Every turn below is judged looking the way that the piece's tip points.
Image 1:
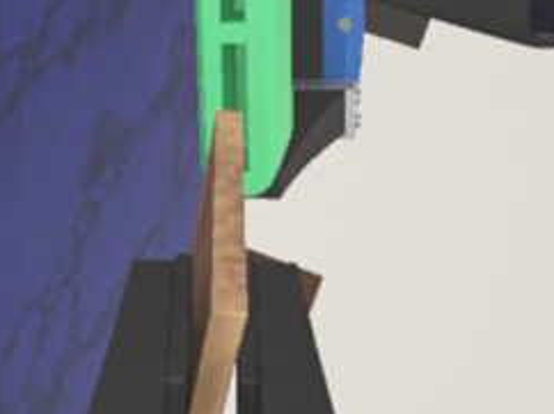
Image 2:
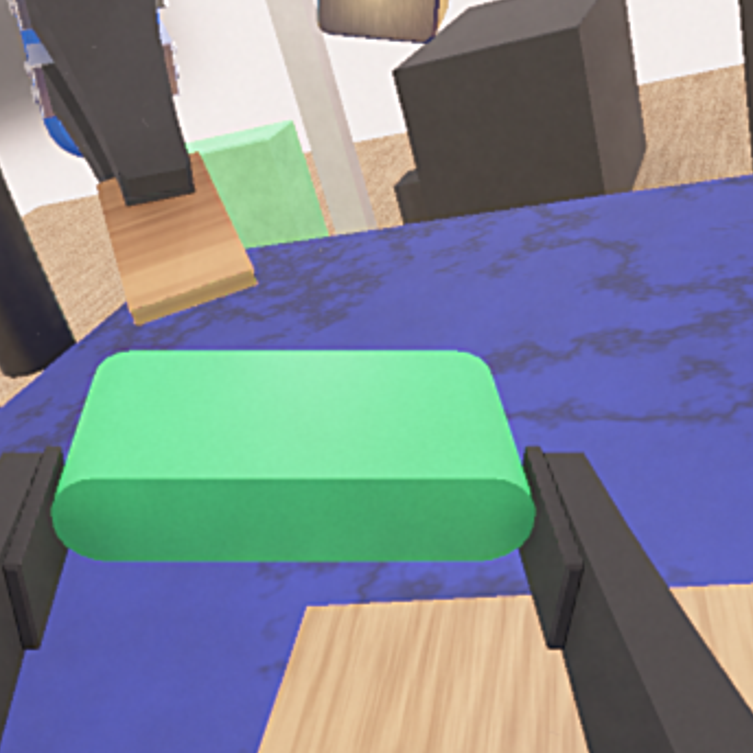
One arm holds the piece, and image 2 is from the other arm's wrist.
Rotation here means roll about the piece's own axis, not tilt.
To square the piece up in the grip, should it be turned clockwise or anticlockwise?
anticlockwise
